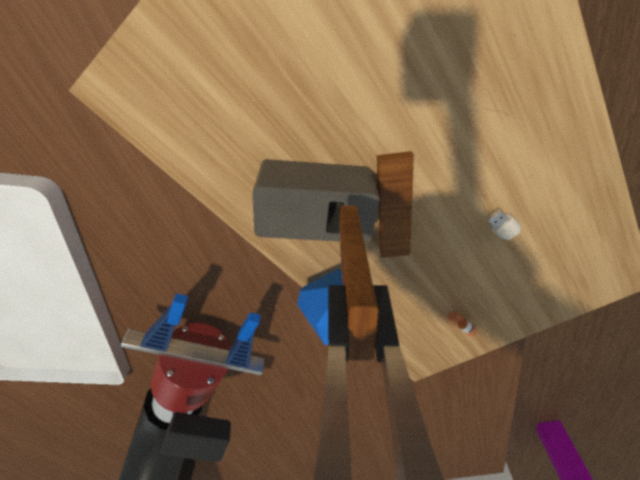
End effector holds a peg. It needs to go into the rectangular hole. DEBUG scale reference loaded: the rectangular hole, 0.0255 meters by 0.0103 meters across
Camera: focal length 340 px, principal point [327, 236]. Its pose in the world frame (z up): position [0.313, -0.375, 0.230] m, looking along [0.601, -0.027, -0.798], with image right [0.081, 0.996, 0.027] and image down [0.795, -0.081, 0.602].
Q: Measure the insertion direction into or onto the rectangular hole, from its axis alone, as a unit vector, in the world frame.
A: [0.00, 0.00, -1.00]
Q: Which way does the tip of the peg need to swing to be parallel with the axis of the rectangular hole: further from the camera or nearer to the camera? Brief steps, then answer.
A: If it were straight, the peg would be seen about 35° from end-on
It's seen about 26° from end-on
Its rear end leans 35 - 26 = 9° nearer to the camera, so its tip points further from the camera
Answer: Nearer
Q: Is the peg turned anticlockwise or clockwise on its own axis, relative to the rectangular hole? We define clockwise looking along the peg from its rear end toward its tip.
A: Anticlockwise
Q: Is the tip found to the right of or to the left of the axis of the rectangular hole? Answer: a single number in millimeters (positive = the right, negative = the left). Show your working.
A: Tip at [348, 225], rectangular hole at [334, 218]
Gap along the axis ≈ 24.8 mm
Pushed straight in, it lands at [345, 203]
Its miss has a component of 12.1 px to the right
Scale that way ≈ 1.52 px/mm
Offset = 12.1 / 1.52 = 8.0 mm
Answer: 8.0
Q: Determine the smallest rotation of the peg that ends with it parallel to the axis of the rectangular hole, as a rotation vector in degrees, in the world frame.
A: [-1, 10, 0]
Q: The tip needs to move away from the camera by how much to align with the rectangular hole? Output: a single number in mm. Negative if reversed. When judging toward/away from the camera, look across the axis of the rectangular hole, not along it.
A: 10.6
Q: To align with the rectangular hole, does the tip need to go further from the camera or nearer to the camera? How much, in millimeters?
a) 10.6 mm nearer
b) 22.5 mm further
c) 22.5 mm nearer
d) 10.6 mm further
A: d
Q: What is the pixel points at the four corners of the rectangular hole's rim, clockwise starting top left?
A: [328, 201], [344, 202], [340, 233], [325, 232]
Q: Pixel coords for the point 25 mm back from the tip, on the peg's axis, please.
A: [350, 245]
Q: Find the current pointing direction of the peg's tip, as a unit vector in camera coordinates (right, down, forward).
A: [0.00, -0.46, 0.89]
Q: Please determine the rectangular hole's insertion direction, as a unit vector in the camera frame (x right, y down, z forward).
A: [-0.03, -0.60, 0.80]
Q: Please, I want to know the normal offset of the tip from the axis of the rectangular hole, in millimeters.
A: 13.3
